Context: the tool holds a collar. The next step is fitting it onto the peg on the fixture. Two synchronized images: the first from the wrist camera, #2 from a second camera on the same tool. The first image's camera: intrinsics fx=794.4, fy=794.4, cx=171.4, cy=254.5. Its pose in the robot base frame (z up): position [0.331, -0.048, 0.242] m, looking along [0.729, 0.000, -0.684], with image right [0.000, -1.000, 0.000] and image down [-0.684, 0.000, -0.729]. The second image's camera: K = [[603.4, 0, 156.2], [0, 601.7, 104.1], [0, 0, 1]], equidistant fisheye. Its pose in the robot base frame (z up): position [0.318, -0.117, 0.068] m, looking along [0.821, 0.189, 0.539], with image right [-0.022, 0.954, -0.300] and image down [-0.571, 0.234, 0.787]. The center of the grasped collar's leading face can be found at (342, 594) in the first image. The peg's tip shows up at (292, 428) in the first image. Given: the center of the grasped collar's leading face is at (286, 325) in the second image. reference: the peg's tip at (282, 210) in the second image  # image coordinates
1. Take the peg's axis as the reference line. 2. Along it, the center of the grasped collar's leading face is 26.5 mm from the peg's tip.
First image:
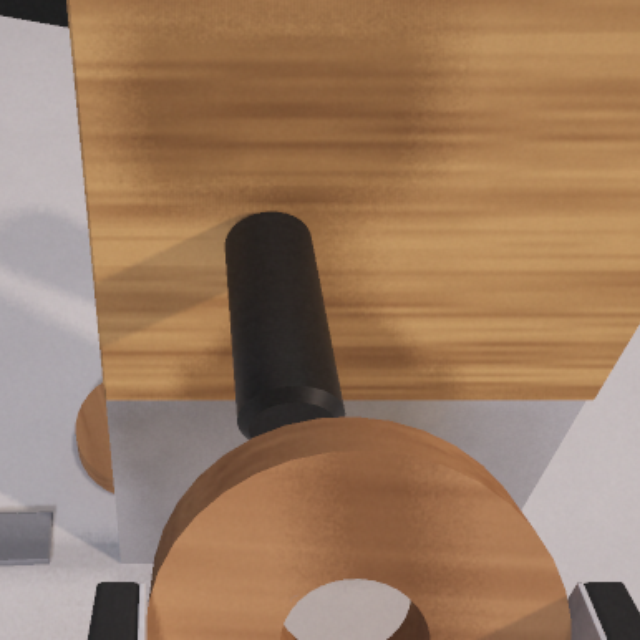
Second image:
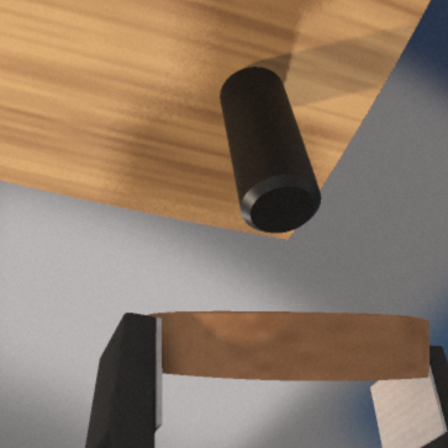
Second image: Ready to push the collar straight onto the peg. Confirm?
Not yet. Tilt the collar's back end 14° right and 28° closer to the camera, pivoting on its leading end. Shift the collar 3.9 mm right. Then guide it straight on.
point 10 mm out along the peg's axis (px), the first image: (299, 487)
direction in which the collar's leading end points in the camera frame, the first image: [0.05, -0.21, 0.98]
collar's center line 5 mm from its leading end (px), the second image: (285, 353)
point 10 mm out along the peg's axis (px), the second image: (292, 248)
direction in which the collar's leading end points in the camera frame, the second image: [0.08, -0.91, 0.42]
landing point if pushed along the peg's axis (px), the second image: (263, 216)
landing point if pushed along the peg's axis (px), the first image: (314, 419)
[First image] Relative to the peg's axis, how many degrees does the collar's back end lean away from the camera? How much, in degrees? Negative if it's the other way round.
-31
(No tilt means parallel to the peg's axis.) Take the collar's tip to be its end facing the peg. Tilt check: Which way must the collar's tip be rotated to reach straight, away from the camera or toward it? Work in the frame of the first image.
The tip must be rotated 31° toward the camera.
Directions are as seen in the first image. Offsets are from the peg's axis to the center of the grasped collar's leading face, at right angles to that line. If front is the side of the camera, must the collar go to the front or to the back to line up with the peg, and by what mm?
To the back, 1.7 mm.
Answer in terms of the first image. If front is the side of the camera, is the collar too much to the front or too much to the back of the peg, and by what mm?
Too much to the front, 1.7 mm.
